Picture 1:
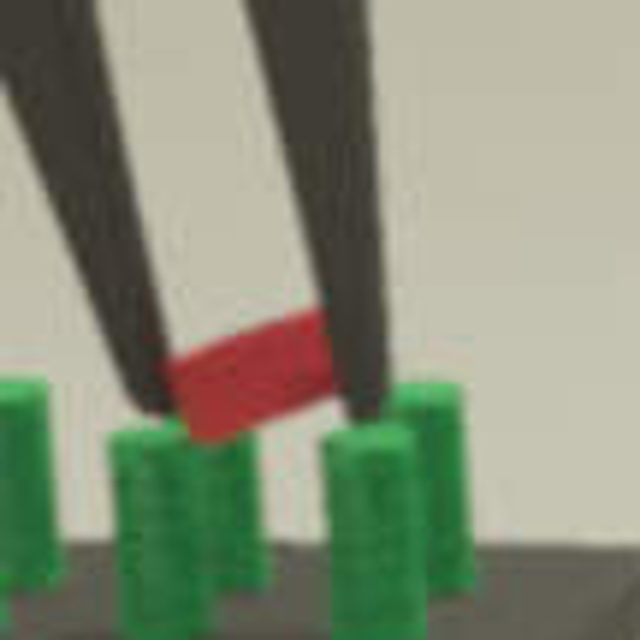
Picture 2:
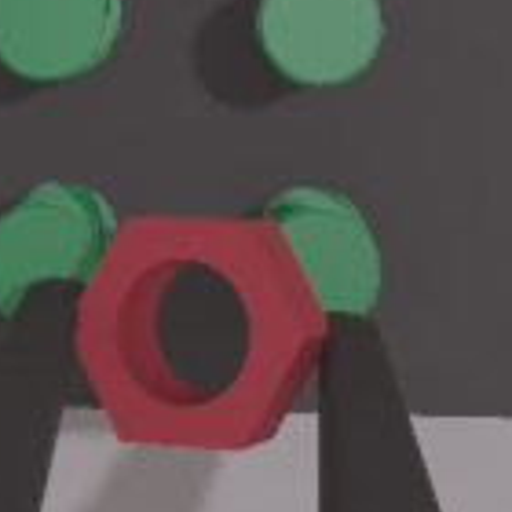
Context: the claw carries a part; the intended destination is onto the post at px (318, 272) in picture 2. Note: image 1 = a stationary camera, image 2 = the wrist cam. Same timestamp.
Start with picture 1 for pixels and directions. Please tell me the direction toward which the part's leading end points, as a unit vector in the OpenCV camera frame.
[0.32, 0.93, 0.18]

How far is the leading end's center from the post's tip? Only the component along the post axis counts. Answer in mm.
2.3 mm

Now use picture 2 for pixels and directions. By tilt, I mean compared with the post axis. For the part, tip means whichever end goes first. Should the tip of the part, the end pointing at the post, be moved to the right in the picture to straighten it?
No

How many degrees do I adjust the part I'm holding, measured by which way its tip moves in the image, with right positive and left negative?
-18°

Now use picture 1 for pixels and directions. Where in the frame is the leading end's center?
(276, 416)

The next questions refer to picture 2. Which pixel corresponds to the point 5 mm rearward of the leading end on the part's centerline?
(192, 330)

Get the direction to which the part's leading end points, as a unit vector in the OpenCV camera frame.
[0.33, 0.18, 0.92]

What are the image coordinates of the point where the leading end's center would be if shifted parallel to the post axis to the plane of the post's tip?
(219, 319)

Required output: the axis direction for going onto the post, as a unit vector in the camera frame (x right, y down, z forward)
[0.03, 0.11, 0.99]

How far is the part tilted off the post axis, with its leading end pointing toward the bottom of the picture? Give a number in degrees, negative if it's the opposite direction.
+5

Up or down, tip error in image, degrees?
Down 5°

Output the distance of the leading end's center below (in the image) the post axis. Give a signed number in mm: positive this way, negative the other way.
+2.9

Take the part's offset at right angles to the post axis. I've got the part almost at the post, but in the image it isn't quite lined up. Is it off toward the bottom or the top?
bottom

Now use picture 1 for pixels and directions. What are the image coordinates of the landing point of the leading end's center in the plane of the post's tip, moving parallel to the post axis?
(278, 445)

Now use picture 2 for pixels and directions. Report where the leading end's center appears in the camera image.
(219, 325)

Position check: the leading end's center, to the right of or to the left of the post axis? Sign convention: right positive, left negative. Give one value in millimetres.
-6.2

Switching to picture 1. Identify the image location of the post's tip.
(364, 436)

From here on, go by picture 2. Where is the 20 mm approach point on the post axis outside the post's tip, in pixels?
(332, 319)

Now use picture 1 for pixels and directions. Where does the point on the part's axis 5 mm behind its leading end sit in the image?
(253, 355)

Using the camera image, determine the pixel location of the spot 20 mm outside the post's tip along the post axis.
(346, 184)
